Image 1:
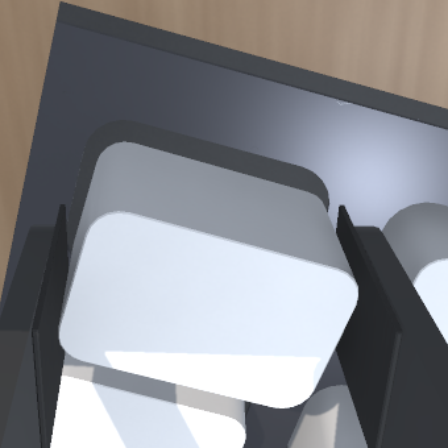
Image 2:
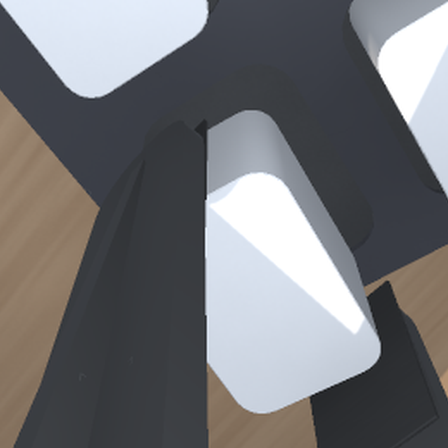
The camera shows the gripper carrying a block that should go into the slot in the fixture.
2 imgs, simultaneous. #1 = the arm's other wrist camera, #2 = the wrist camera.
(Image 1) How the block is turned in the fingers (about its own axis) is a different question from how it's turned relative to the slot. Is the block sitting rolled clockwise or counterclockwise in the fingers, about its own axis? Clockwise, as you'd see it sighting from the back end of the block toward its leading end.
Clockwise
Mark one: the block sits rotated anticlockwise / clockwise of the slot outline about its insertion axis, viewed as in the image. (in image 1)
clockwise
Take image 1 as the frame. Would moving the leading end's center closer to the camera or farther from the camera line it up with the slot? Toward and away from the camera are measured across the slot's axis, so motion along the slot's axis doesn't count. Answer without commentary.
Farther
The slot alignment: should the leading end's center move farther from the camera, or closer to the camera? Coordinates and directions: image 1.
Farther
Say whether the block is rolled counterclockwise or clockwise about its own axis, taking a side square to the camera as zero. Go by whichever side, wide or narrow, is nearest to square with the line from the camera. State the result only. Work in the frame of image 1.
Clockwise
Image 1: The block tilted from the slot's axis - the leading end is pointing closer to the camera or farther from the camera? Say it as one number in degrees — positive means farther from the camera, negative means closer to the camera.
-1
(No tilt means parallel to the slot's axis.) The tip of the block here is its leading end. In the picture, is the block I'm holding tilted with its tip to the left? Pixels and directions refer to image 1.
Yes
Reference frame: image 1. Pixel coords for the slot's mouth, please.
[194, 221]
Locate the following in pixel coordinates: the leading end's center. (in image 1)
[197, 234]
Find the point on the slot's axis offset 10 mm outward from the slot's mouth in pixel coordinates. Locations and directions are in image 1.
[192, 244]
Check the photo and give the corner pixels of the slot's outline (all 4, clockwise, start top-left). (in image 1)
[92, 109], [342, 177], [284, 321], [57, 262]
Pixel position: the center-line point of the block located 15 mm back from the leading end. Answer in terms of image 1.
[201, 275]
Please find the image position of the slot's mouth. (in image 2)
[262, 188]
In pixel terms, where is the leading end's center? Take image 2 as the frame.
[253, 225]
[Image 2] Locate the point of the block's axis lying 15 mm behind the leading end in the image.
[256, 264]
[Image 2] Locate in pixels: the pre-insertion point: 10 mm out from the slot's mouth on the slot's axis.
[266, 212]
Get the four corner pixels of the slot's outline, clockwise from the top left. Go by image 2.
[126, 139], [272, 47], [387, 233], [254, 303]
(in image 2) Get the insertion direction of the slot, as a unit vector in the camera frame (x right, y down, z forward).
[-0.02, -0.55, 0.83]
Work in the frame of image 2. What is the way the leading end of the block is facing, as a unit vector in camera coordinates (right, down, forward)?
[0.01, -0.50, 0.87]
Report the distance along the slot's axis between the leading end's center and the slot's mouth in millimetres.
11.8 mm
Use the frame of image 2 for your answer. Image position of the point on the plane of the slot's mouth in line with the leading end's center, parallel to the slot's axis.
[249, 195]
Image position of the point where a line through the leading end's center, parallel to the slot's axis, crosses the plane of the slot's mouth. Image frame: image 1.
[198, 207]
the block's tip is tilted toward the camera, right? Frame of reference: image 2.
no
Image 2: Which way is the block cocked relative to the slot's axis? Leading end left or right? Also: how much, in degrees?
1 degree right
